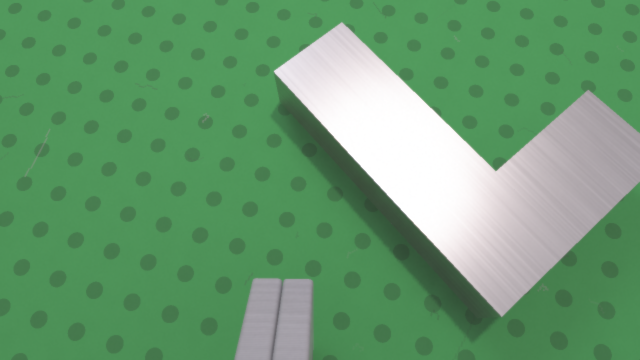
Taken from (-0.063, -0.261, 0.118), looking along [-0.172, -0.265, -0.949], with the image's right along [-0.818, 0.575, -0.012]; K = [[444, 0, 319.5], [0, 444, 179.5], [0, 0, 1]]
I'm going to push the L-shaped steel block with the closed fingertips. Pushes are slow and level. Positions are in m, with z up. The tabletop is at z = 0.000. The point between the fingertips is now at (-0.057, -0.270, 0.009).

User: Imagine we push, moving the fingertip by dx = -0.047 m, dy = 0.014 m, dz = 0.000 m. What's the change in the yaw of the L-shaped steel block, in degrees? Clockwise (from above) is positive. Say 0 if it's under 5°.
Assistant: -22

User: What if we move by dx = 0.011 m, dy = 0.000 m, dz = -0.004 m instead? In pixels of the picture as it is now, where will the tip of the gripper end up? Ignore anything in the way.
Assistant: (246, 339)
